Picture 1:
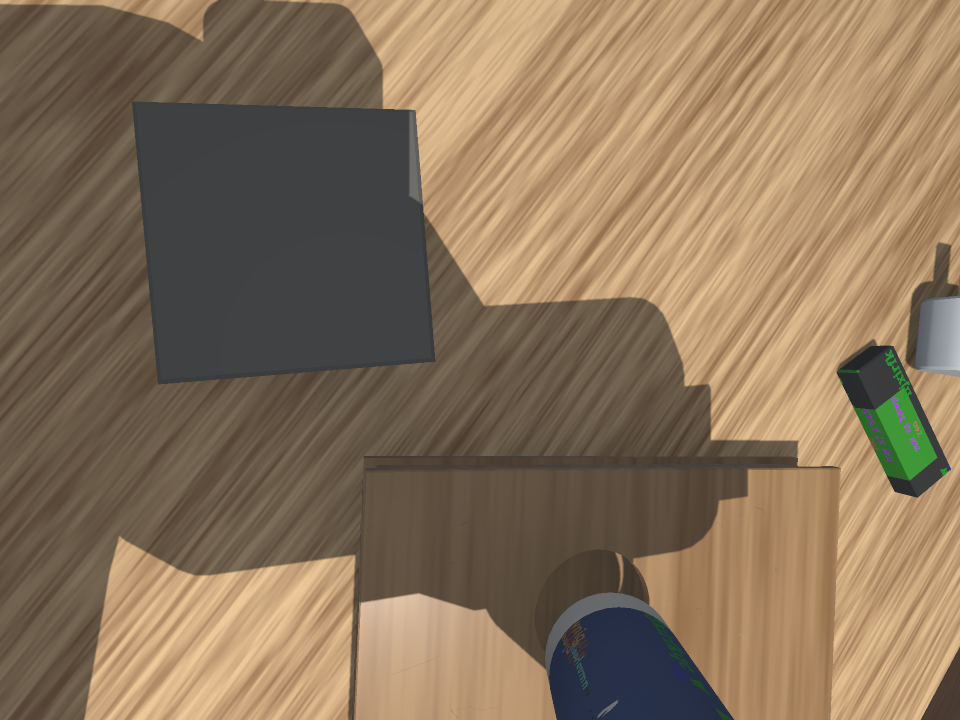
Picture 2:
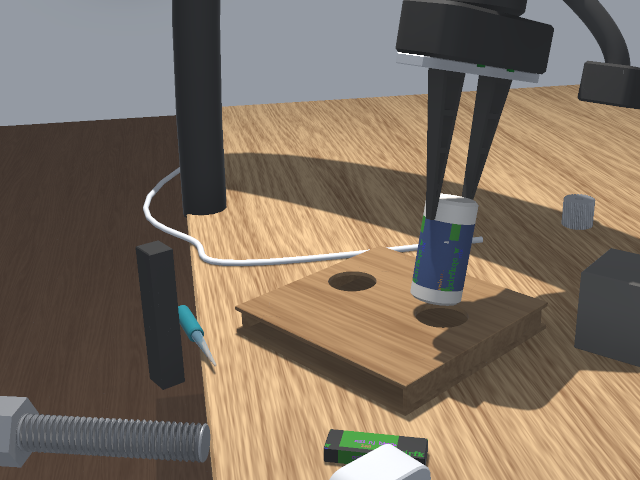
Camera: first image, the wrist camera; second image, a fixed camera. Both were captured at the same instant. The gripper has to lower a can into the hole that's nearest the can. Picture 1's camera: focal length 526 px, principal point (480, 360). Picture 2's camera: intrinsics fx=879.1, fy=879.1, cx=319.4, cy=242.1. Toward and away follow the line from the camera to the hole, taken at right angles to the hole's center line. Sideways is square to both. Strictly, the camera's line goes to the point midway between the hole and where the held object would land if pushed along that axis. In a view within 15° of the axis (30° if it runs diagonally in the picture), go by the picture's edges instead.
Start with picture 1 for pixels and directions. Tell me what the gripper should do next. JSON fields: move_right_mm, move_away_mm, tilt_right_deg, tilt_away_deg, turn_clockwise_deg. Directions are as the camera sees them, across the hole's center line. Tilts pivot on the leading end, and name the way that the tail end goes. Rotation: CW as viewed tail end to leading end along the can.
{"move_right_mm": 4.3, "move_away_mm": -4.1, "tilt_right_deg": 10, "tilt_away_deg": 9, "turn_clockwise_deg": 0}
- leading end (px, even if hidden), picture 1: (608, 653)
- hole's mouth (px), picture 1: (593, 611)
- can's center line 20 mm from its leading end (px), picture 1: (631, 705)
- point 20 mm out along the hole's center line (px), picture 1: (631, 651)
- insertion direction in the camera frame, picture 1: [-0.23, -0.01, 0.97]
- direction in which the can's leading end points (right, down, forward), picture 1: [0.00, 0.00, 1.00]
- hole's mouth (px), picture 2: (441, 315)
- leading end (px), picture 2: (435, 298)
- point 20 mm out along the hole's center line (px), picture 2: (442, 287)
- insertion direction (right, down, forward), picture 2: [0.02, 0.93, 0.37]
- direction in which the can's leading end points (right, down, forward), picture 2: [-0.14, 0.97, 0.21]
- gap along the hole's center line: 9.8 mm
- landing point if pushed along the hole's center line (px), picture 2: (434, 312)
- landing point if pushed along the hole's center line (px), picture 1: (591, 633)
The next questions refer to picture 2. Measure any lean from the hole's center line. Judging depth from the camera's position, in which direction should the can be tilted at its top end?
Toward the camera's position
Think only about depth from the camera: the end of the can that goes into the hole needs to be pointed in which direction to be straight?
Away from the camera
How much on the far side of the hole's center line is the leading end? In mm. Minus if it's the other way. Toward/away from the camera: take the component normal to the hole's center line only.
+3.9
